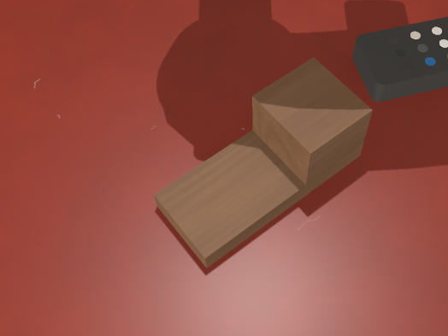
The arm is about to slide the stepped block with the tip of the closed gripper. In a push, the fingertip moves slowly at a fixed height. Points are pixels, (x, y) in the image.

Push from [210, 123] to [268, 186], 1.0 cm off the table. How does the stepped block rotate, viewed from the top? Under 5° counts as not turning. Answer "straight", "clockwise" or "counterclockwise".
counterclockwise
